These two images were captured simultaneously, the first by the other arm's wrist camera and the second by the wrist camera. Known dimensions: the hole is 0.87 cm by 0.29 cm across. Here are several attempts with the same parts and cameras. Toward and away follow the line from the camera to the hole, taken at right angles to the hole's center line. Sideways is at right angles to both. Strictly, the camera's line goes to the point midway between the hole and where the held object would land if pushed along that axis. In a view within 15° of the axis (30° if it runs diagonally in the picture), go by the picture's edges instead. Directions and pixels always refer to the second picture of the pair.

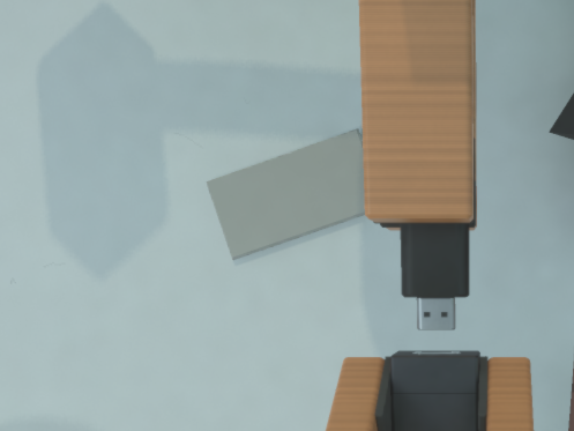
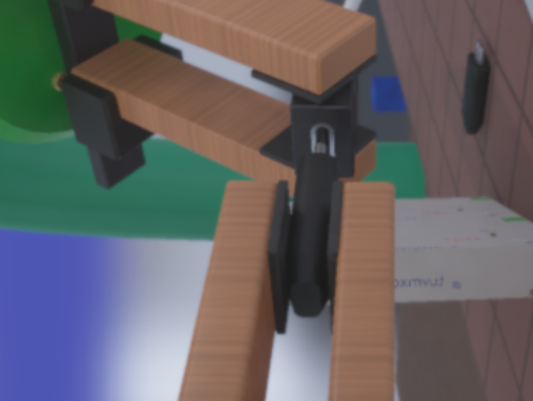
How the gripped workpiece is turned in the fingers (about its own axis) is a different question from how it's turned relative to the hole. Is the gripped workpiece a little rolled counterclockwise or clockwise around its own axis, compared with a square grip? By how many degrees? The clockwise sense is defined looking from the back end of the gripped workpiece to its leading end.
0°
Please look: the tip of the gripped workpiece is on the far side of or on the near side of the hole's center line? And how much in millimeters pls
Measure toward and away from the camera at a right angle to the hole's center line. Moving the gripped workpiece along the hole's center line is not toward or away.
0 mm
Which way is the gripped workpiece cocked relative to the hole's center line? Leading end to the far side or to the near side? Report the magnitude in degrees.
0°

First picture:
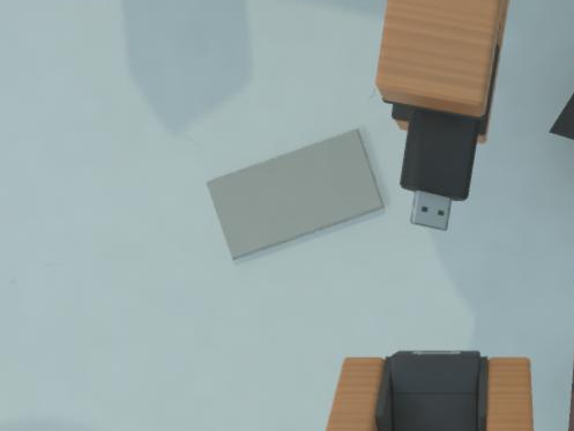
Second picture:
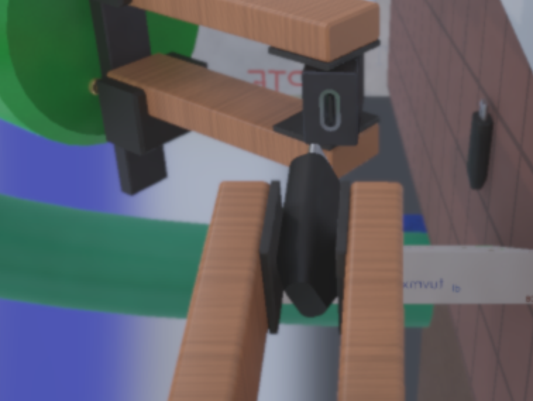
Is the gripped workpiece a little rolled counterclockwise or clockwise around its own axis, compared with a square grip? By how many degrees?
counterclockwise, 24°
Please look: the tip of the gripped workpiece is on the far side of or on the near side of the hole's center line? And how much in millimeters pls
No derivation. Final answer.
near side, 2 mm
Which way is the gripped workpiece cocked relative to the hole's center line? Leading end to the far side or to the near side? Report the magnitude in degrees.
near side, 9°

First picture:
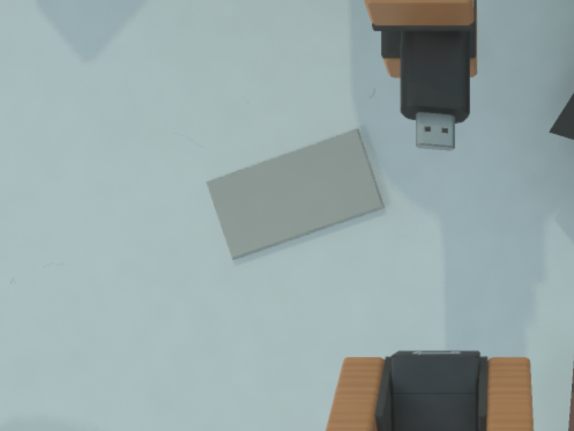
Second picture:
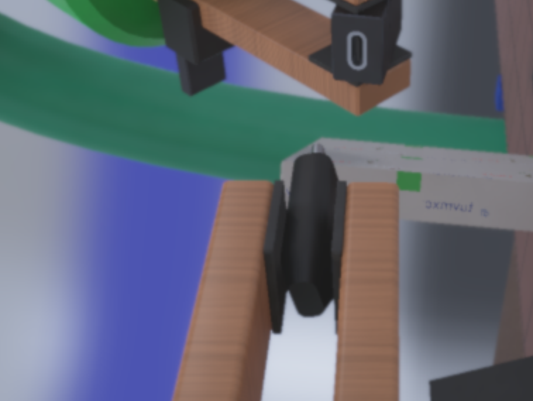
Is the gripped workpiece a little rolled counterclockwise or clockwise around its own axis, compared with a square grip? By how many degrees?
counterclockwise, 13°
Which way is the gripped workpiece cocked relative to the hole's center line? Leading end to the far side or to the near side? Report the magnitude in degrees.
far side, 4°

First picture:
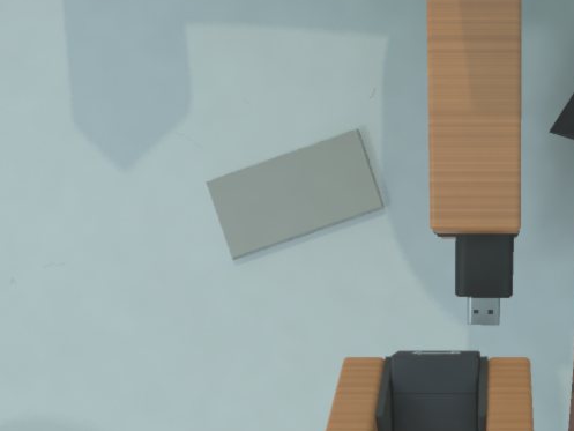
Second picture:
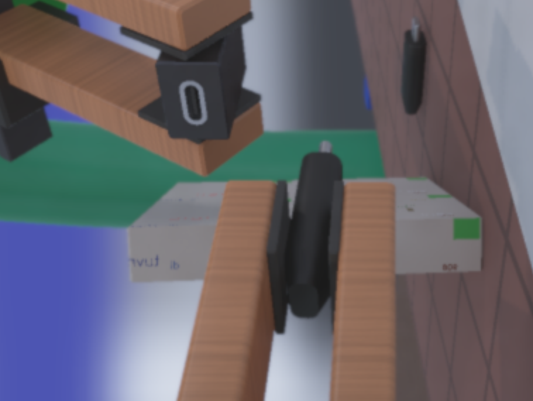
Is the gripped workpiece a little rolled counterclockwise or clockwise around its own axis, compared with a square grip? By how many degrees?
0°
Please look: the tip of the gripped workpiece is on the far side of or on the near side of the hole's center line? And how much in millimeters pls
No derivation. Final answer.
far side, 3 mm
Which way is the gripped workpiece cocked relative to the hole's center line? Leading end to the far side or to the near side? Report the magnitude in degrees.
near side, 2°
